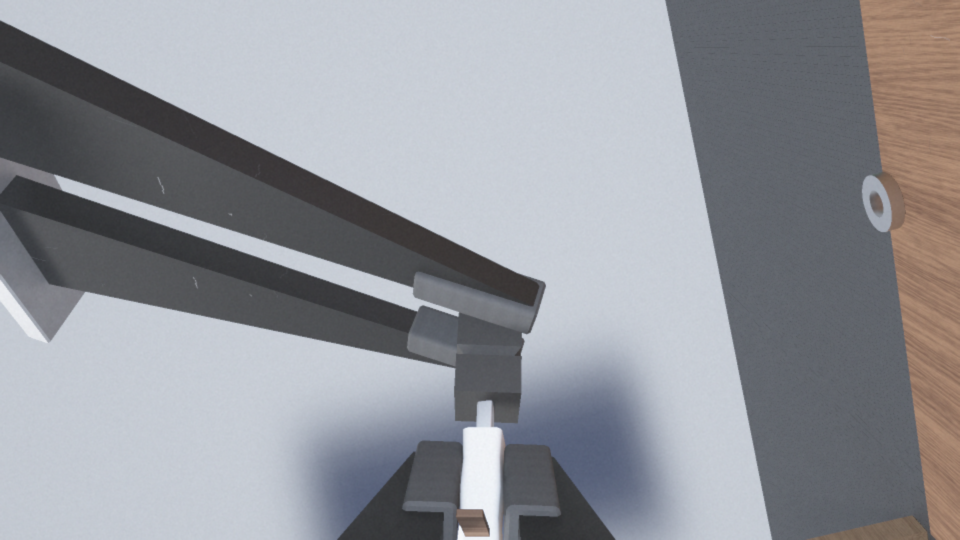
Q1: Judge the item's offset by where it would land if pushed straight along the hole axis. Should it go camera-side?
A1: No.
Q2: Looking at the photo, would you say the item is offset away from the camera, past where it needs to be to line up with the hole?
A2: No
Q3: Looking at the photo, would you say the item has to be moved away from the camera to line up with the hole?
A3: Yes
